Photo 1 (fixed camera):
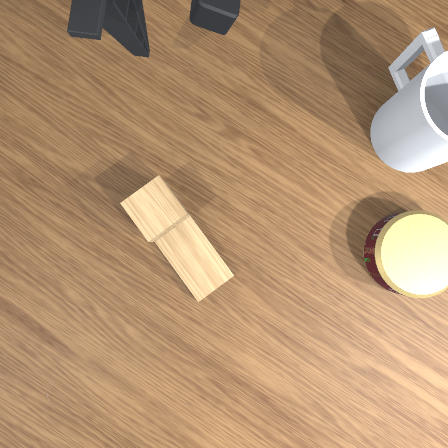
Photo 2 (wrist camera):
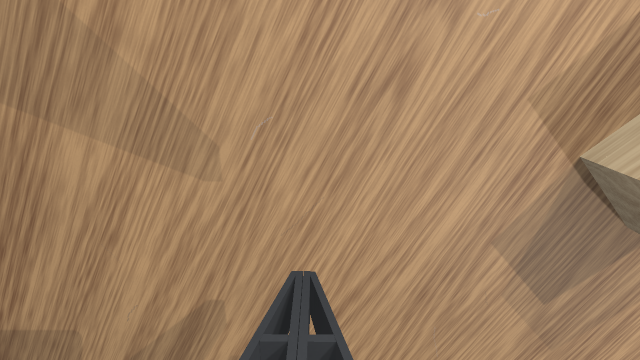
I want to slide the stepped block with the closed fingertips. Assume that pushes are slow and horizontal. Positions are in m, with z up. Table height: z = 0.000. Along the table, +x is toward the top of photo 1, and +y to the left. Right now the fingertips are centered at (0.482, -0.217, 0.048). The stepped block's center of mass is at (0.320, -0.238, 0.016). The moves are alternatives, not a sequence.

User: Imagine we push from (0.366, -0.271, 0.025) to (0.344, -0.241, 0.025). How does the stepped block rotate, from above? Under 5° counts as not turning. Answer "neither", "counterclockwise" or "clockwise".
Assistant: counterclockwise

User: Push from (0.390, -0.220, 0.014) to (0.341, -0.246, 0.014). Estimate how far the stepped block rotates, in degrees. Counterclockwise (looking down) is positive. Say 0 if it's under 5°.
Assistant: -19

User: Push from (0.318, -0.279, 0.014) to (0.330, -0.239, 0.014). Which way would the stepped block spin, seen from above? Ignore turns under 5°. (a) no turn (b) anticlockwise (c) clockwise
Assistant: b

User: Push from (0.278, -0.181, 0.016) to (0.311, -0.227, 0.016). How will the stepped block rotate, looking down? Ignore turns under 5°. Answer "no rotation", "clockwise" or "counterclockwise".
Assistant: no rotation

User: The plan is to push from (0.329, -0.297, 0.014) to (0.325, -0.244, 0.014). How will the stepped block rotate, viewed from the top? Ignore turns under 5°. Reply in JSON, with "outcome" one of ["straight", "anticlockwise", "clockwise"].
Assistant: {"outcome": "anticlockwise"}

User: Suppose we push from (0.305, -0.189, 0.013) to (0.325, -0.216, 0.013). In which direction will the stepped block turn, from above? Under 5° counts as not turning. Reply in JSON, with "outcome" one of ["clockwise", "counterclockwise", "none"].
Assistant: {"outcome": "clockwise"}

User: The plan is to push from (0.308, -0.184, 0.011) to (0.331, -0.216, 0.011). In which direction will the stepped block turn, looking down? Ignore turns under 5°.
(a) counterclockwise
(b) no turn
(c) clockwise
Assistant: c

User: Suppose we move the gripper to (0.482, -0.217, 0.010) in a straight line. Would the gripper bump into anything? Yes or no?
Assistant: No

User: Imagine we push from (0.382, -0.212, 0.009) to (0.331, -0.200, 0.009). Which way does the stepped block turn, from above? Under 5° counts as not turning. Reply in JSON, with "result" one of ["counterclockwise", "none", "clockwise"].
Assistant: {"result": "counterclockwise"}

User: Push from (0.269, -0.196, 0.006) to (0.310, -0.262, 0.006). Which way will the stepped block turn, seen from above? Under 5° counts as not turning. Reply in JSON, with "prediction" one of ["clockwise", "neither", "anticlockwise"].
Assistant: {"prediction": "anticlockwise"}

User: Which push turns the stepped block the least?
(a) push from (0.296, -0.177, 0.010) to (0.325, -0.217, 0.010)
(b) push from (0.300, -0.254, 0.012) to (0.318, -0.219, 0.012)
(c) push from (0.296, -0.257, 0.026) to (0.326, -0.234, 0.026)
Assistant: (c)
